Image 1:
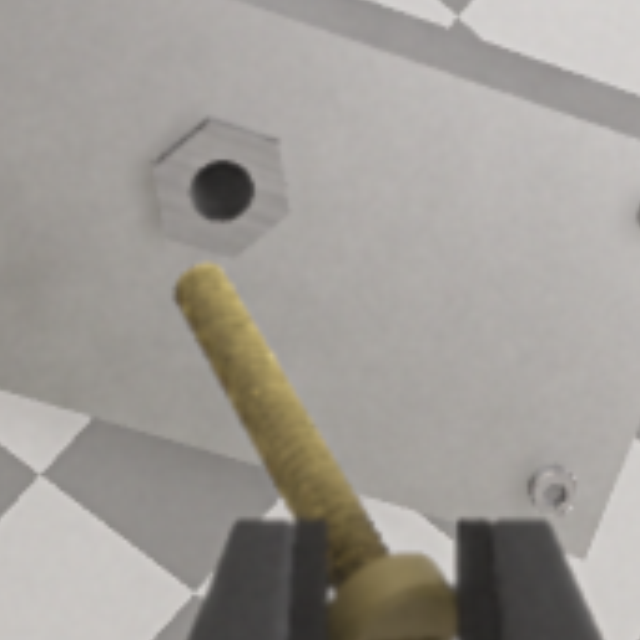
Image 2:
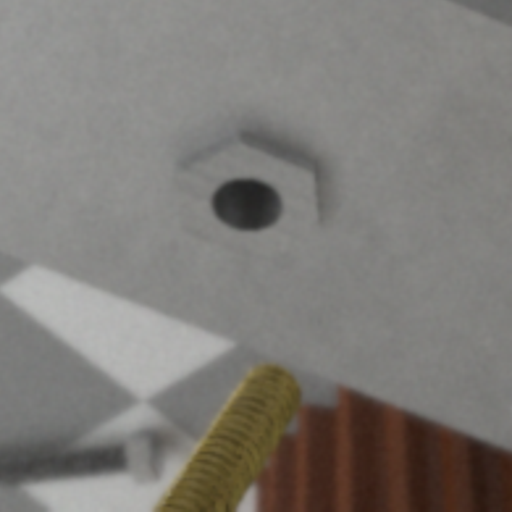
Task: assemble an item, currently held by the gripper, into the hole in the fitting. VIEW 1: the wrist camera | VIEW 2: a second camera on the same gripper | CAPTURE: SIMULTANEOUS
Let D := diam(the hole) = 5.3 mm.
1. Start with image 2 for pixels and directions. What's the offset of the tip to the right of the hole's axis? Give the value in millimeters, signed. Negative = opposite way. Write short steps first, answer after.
Tip at (274, 389), hole at (247, 205)
Gap along the axis ≈ 17.5 mm
Pushed straight in, it lands at (281, 203)
Its miss has a component of 34.3 px to the right
Scale that way ≈ 13.68 px/mm
Offset = 34.3 / 13.68 = 2.5 mm
Answer: 2.5
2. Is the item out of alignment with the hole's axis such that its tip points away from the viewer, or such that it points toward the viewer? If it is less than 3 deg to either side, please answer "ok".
Away
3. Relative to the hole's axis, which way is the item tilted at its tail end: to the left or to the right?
Left
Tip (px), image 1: (198, 284)
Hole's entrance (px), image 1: (222, 191)
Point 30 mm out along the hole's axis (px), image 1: (245, 356)
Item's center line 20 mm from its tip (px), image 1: (315, 491)
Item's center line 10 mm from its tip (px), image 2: (220, 470)
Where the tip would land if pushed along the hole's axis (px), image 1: (191, 198)
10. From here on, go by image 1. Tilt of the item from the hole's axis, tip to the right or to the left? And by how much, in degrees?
16 deg left
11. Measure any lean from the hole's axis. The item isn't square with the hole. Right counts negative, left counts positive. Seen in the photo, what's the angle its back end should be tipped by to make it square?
16°
